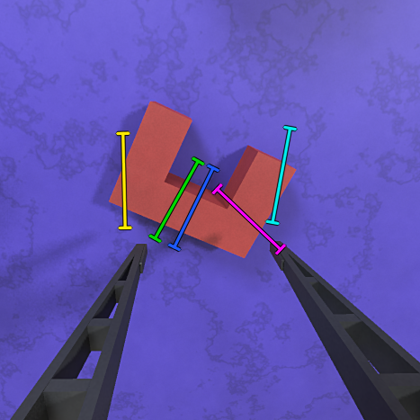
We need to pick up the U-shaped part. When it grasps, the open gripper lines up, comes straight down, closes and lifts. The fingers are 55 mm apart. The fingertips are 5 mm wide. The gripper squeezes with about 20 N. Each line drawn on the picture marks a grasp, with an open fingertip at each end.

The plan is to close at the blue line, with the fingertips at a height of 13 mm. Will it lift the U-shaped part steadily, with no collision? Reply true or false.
true
